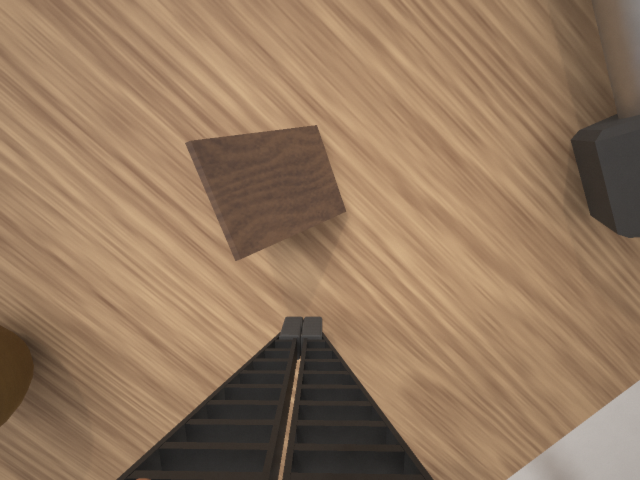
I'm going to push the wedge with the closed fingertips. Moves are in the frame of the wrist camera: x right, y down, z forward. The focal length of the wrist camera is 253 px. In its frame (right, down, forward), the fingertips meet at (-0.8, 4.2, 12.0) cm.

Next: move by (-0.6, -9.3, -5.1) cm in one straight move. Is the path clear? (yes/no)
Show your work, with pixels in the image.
Path of the gripper's tip: (303, 327) to (268, 52)
Height above the table: 1.3 cm to 4.6 cm
After 4.0 cm, a finger hits the wedge at (271, 244).
Answer: no

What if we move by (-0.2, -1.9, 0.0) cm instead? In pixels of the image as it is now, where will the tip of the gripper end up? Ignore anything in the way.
(299, 288)
